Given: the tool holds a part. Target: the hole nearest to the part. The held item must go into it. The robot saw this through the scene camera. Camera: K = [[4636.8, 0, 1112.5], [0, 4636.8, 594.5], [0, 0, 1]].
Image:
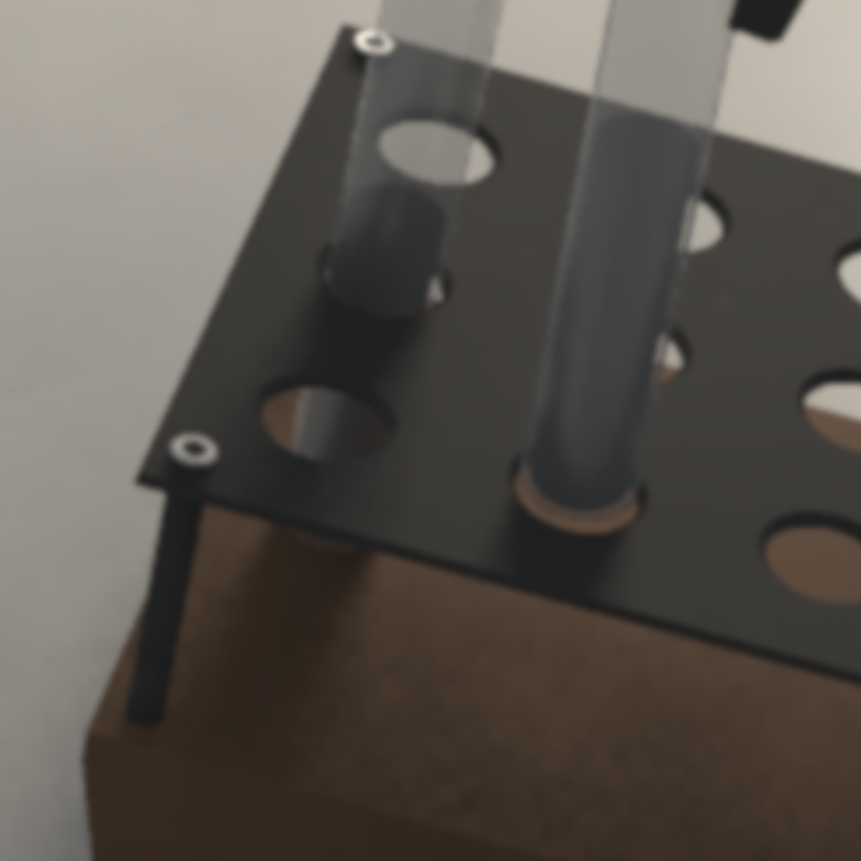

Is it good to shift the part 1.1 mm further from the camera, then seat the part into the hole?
Not yet. Tilt the part's rear end 2° to the right, pivoting on its tip. Then make that move, and guide it straight in.
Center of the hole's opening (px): (578, 486)
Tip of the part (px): (577, 489)
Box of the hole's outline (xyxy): [517, 447, 639, 526]
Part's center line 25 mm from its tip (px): (610, 325)
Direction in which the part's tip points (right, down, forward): [-0.23, 0.77, 0.59]
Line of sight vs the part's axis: 53°
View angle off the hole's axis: 52°
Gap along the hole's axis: 0.4 mm
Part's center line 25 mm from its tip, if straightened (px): (617, 329)
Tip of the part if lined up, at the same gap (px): (579, 484)
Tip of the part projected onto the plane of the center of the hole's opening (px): (576, 491)
